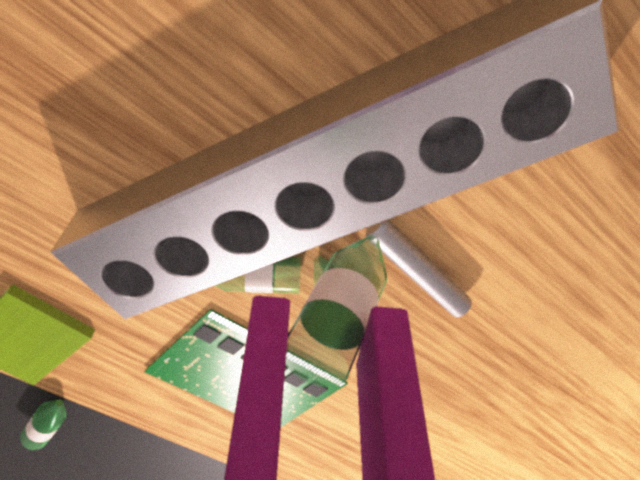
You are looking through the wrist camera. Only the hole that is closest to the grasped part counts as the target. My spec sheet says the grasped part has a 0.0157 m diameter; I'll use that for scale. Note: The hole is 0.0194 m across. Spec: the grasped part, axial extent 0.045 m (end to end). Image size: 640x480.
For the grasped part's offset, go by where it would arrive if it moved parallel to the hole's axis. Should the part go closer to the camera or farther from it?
Closer

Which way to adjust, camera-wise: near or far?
Near.

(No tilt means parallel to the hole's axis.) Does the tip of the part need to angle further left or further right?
Further left

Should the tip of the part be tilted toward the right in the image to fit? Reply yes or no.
no

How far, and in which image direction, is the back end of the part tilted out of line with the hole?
20° to the left

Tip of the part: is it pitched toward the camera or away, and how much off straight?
Away, 5°

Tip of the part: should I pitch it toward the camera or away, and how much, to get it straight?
Toward, 5°

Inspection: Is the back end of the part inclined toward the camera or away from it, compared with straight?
The back end is inclined 5° toward the camera.

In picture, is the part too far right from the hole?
No
